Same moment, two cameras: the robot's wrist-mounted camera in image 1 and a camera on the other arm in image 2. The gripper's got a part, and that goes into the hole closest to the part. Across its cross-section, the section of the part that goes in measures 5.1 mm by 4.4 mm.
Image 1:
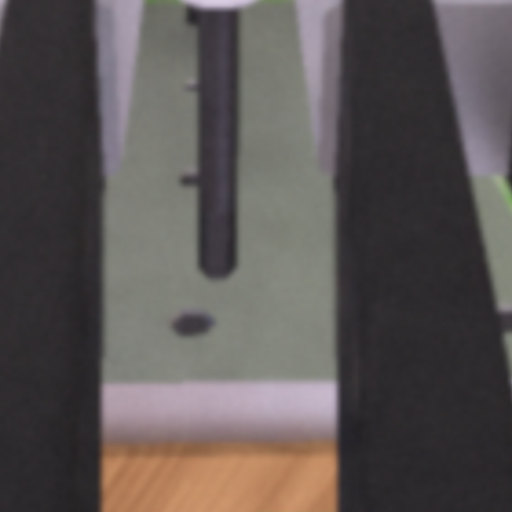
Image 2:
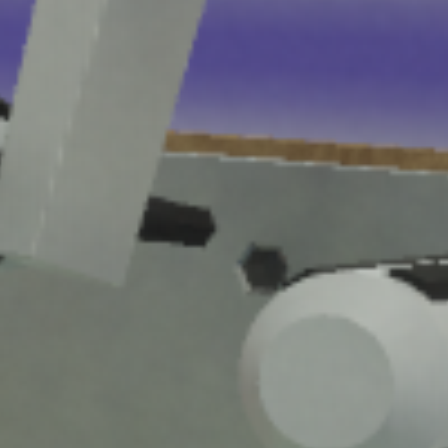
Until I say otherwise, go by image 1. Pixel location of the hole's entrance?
[191, 322]
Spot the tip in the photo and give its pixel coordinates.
[217, 269]
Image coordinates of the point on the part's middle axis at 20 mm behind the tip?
[217, 129]
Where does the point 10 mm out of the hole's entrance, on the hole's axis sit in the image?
[191, 252]
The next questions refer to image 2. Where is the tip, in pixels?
[197, 227]
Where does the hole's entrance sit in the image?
[262, 269]
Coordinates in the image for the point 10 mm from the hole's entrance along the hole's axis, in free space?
[222, 273]
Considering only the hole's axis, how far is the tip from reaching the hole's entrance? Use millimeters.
11 mm
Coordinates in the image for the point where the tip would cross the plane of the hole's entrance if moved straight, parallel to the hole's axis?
[239, 224]
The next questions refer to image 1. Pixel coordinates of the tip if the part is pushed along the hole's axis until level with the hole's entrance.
[217, 344]
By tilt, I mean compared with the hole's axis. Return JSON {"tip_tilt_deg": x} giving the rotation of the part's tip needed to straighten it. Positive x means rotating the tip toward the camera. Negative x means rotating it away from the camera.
{"tip_tilt_deg": 6.7}
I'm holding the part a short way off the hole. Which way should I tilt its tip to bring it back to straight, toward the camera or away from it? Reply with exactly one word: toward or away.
toward
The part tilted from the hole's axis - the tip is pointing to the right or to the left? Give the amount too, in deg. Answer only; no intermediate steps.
0.4 deg left
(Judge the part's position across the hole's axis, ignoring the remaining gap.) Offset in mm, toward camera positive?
5 mm
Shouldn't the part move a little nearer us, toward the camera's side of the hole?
No
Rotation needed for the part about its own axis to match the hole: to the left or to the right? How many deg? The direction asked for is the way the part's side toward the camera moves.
0.8 deg right
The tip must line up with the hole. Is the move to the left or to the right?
Left
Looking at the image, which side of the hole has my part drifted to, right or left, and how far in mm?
Right, 3 mm
